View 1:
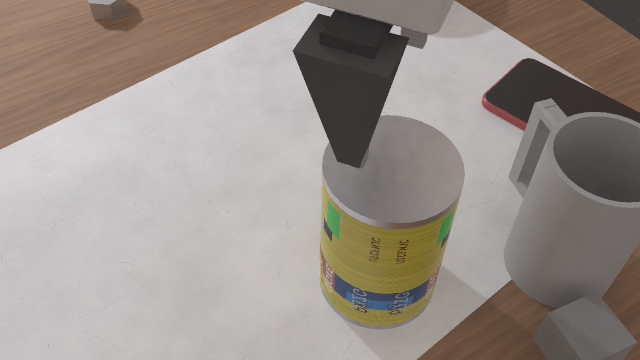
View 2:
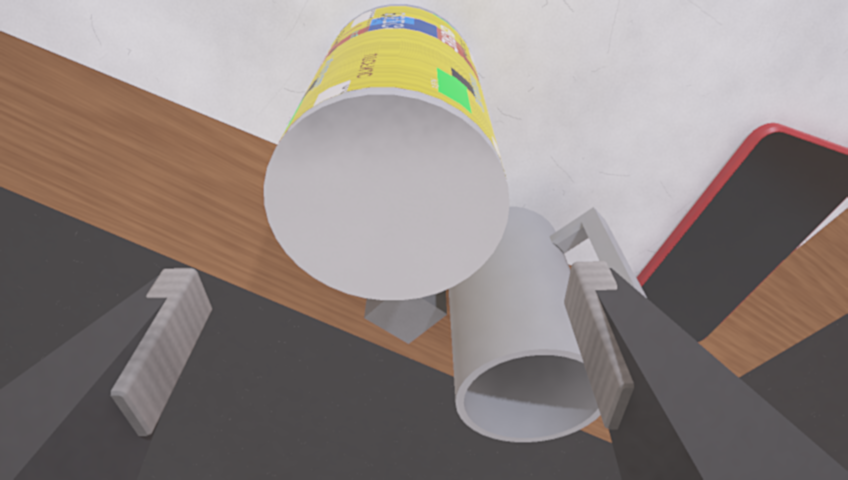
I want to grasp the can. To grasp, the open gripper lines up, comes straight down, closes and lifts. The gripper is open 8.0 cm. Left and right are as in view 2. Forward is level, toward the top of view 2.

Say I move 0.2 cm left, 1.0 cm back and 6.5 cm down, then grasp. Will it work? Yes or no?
Yes
